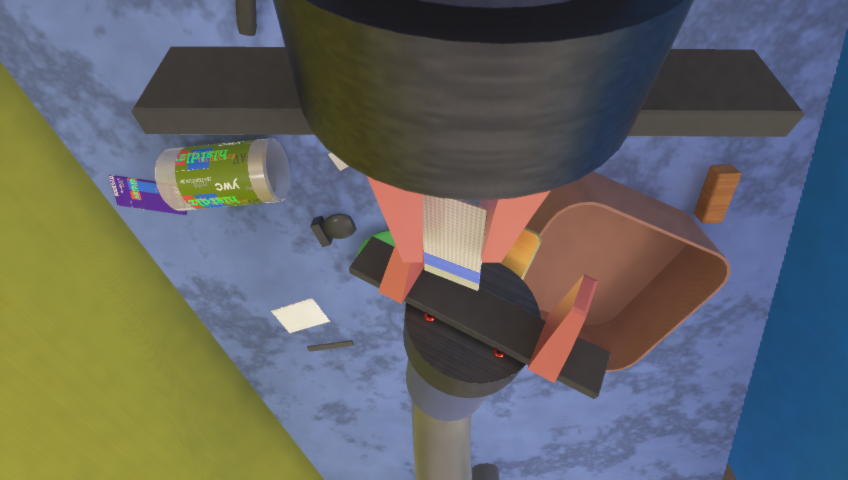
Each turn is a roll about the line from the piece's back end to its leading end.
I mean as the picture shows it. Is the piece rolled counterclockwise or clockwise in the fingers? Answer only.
clockwise
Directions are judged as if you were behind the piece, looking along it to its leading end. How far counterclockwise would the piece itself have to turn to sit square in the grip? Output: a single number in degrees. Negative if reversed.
26
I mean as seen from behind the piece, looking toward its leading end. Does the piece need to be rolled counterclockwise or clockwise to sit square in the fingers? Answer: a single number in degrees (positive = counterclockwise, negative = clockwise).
26
